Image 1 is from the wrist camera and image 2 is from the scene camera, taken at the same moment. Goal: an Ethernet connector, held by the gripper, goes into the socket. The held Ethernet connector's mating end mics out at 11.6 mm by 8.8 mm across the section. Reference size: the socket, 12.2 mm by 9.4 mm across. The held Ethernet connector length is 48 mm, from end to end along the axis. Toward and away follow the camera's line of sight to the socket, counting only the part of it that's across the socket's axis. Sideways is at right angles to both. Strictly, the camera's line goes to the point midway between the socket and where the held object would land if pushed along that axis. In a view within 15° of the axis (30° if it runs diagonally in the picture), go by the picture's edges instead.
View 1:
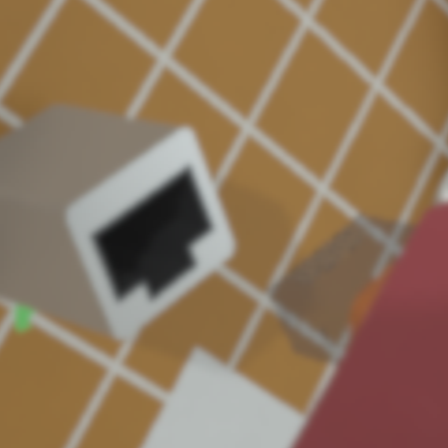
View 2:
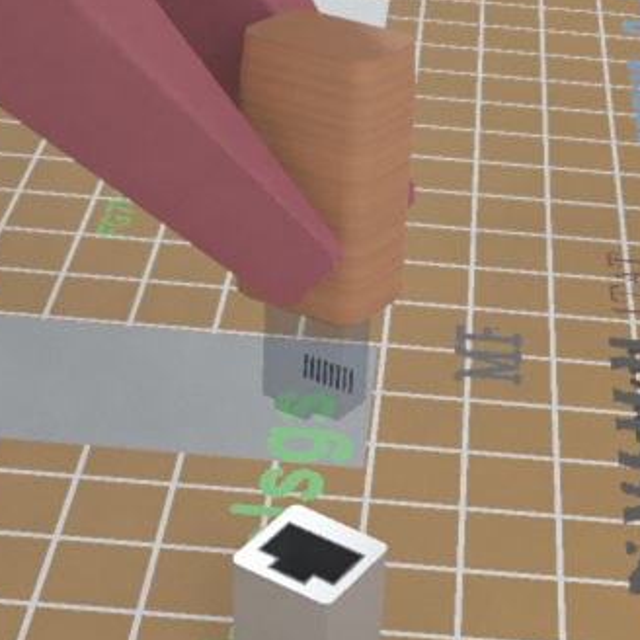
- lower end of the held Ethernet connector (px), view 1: (326, 282)
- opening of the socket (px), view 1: (154, 232)
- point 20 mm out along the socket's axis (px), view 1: (290, 267)
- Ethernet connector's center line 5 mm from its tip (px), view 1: (362, 290)
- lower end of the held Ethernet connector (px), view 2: (313, 398)
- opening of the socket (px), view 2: (311, 552)
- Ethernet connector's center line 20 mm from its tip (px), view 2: (320, 257)
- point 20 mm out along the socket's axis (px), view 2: (316, 434)
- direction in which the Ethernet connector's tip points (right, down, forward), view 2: [-0.08, 0.87, 0.49]
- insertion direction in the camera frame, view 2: [-0.08, 0.82, 0.57]
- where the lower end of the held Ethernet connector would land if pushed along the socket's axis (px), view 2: (307, 550)
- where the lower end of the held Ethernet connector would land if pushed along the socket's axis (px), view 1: (149, 235)
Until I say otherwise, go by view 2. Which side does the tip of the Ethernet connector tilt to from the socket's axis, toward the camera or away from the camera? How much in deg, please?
toward, 5°
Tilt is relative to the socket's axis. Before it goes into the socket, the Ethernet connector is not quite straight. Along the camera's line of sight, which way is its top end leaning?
Away from the camera
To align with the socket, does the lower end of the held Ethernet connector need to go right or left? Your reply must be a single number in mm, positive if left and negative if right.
-0.5
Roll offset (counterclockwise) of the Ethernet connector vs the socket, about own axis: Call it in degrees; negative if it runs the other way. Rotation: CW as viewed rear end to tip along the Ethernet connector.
1
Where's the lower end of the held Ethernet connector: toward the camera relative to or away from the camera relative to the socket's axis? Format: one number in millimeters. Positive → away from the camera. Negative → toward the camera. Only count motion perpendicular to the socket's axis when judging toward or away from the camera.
0.4
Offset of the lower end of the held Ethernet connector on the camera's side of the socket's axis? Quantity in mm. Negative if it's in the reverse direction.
-0.4
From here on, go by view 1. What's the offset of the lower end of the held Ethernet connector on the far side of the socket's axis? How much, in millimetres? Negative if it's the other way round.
-0.5
